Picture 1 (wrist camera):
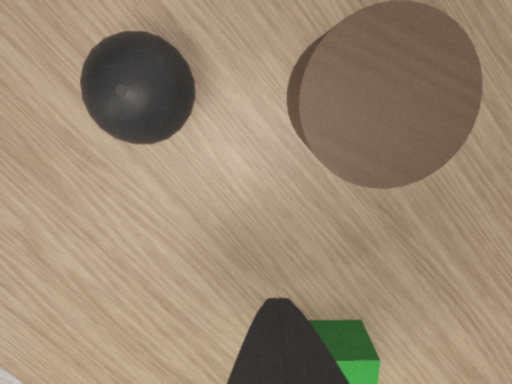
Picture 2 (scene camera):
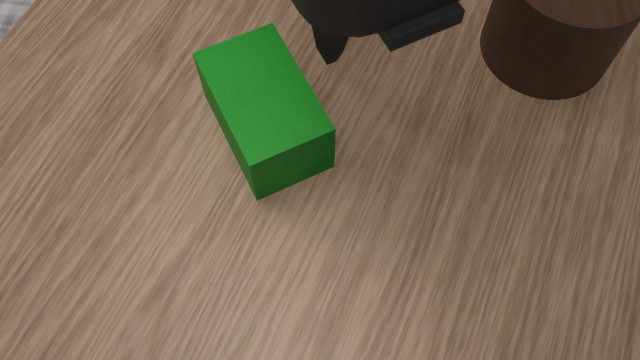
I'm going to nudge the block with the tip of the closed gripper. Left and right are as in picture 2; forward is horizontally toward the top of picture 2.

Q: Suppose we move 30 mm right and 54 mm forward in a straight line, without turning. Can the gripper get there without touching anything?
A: Yes
